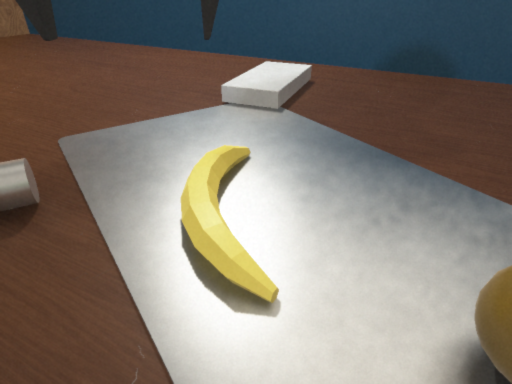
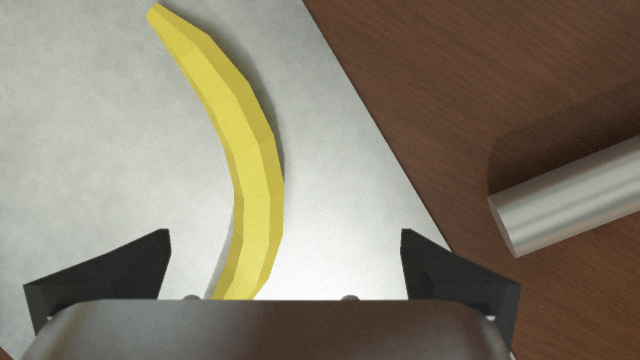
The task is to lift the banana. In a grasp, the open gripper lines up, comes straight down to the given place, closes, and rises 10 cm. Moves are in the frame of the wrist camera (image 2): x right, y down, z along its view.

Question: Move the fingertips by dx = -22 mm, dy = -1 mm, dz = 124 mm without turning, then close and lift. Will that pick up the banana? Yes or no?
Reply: Yes

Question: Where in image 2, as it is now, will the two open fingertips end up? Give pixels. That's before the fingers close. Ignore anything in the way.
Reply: [192, 213] and [326, 213]

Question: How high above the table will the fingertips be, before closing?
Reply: 8 mm
